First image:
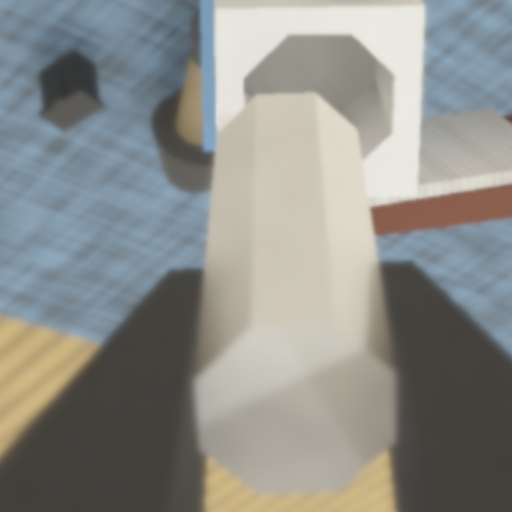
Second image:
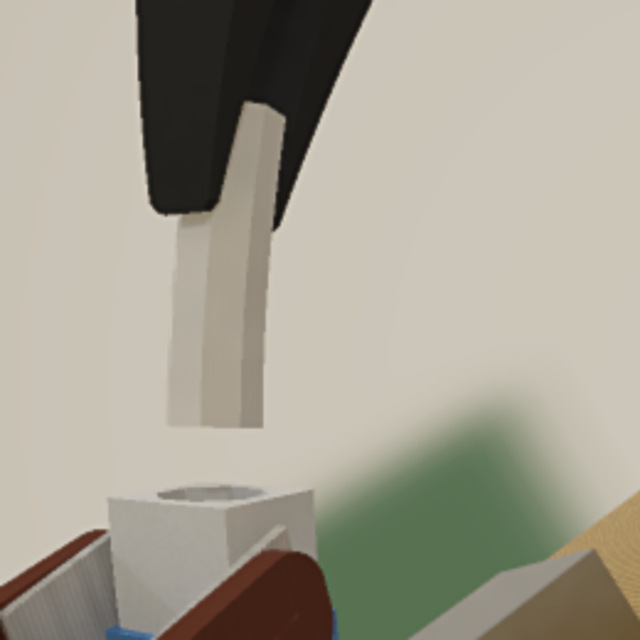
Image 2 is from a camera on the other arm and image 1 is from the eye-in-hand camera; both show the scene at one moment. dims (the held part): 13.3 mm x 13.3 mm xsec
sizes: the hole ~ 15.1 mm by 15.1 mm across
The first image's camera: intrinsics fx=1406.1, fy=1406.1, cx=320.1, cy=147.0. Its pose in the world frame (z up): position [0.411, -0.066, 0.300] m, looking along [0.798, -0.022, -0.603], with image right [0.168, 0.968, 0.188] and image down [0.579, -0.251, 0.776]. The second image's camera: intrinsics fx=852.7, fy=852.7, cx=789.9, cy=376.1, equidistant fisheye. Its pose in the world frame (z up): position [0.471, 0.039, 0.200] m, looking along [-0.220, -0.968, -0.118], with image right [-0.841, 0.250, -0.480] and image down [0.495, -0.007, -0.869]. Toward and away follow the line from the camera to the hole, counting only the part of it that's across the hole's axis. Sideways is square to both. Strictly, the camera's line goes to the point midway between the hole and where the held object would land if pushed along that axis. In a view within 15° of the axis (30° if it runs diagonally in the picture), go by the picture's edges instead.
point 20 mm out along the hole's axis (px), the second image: (209,337)
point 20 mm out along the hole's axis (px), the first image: (336,188)
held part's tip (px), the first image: (287,158)
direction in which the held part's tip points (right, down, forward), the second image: [0.00, 1.00, -0.05]
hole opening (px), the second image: (211,493)
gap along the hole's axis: 8.4 mm
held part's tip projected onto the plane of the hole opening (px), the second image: (215,489)

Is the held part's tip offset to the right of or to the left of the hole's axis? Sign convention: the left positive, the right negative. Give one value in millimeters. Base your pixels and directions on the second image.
-0.6

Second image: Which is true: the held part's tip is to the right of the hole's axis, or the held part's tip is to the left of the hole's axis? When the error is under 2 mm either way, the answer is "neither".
neither
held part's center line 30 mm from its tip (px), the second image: (226,205)

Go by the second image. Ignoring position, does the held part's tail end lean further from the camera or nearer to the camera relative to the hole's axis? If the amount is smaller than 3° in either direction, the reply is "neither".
neither

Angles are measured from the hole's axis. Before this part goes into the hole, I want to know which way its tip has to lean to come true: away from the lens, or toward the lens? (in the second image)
Away from the lens

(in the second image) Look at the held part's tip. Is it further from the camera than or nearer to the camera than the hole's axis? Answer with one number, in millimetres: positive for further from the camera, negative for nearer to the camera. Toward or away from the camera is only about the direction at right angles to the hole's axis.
4.1

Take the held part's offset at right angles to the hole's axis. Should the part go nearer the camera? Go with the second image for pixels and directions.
Yes
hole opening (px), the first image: (319,105)
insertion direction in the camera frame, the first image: [-0.08, -0.39, 0.92]
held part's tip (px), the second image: (213,426)

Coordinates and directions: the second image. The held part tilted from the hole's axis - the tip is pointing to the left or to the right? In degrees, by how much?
left, 1°
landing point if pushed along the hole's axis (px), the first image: (283,125)
